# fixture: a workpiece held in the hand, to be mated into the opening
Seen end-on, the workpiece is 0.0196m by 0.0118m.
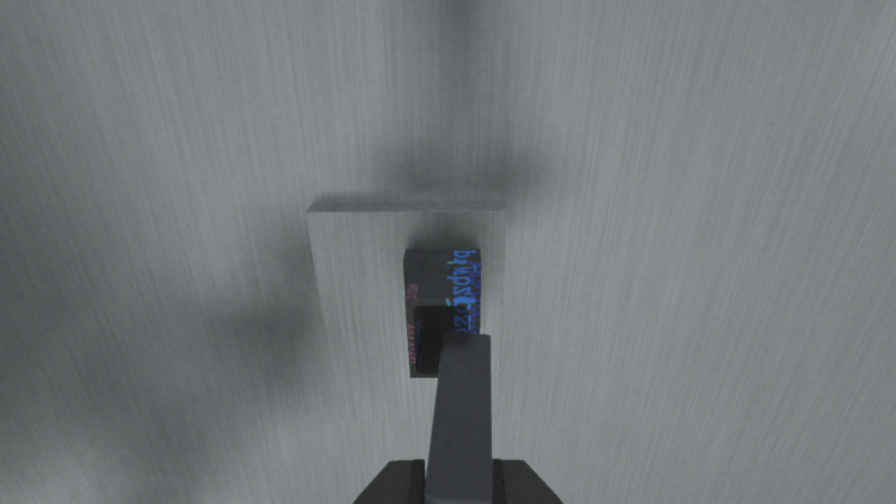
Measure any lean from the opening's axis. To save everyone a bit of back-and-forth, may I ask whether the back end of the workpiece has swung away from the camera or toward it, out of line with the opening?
Away
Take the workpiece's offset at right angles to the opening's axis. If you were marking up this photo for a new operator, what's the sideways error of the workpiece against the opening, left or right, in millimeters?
Right, 6.0 mm
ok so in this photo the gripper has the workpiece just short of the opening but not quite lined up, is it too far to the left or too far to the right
too far to the right
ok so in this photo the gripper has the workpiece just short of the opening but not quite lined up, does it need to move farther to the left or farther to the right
farther to the left
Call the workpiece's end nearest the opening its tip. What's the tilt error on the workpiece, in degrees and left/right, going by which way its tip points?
3° right
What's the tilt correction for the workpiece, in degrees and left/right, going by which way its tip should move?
3° left
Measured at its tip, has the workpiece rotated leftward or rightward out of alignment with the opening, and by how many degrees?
Rightward, 3°
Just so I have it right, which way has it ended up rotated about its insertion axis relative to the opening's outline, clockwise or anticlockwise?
Clockwise
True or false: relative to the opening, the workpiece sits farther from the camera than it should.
True
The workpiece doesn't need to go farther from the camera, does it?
No, it doesn't.
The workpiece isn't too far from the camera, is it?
Yes, it is.
